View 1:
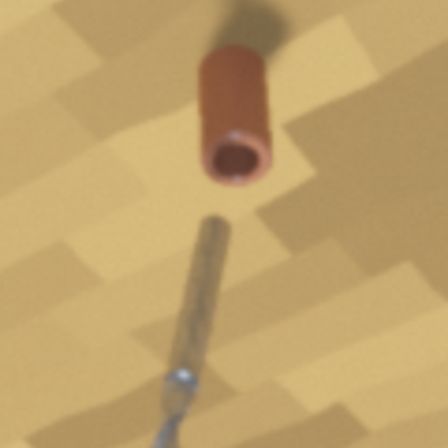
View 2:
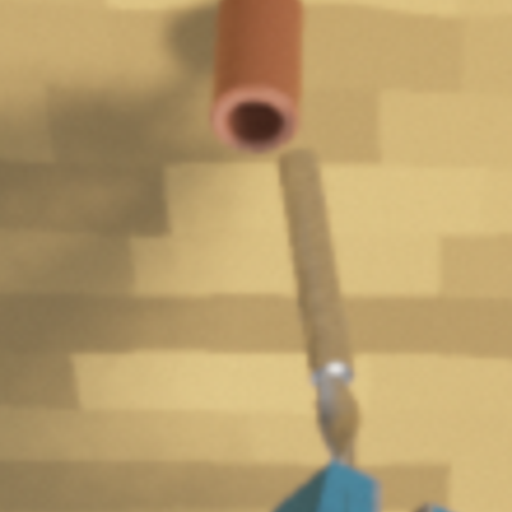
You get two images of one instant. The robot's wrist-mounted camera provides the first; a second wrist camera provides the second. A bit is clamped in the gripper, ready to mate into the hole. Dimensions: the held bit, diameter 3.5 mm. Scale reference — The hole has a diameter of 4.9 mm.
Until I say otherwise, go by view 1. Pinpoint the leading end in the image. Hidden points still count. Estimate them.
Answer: (216, 224)
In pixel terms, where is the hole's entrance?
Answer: (237, 162)
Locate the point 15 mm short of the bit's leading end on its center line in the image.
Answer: (193, 328)
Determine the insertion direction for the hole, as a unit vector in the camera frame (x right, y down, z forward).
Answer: [0.00, -0.78, 0.63]
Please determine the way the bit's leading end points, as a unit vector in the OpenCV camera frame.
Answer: [0.18, -0.77, 0.62]
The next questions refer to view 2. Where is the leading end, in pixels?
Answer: (297, 159)
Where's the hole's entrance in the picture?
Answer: (255, 123)
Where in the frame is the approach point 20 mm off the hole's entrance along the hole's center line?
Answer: (245, 295)
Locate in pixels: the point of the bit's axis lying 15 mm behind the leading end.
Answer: (320, 303)
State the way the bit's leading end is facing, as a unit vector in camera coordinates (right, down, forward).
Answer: [-0.14, -0.83, 0.53]
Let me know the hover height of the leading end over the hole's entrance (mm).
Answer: 5.9
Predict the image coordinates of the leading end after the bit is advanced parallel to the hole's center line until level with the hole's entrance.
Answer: (299, 110)
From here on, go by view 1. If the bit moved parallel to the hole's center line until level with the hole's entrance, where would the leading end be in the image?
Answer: (214, 186)
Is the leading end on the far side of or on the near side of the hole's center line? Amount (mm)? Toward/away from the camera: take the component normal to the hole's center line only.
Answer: 3.2 mm to the far side
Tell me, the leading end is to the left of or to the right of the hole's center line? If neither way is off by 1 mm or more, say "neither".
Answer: left
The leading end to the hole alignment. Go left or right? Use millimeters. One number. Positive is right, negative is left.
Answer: 2.5
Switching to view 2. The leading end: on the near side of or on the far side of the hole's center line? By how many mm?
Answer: 1.7 mm to the near side
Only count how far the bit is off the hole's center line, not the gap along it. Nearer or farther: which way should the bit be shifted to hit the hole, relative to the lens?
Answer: Farther
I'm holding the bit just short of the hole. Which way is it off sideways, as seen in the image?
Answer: Right.
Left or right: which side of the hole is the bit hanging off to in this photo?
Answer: right
